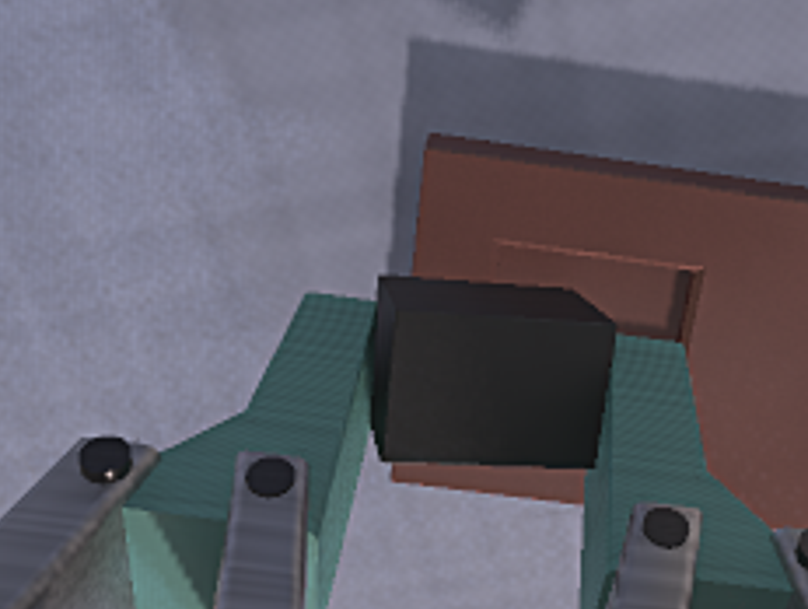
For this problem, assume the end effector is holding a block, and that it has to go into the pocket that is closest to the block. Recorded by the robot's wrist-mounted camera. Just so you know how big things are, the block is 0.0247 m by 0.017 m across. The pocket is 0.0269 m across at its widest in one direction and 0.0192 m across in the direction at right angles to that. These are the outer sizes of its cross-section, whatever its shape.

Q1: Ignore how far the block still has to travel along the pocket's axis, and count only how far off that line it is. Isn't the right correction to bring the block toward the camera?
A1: No
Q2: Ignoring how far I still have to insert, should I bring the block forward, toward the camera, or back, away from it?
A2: I should bring it back.
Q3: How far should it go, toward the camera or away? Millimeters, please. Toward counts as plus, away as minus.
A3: -2.6 mm
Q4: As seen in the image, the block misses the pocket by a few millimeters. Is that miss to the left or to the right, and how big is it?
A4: To the left, 15.2 mm
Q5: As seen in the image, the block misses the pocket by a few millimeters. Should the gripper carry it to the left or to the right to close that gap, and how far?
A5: To the right, 15.2 mm
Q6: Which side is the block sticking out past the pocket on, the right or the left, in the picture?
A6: left
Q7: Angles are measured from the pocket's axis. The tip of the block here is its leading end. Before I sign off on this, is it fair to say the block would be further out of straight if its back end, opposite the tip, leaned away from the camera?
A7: No
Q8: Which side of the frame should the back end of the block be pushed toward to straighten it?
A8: Left
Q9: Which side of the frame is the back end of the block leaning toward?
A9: Right
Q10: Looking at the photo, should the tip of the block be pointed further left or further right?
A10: It should be pointed further right.
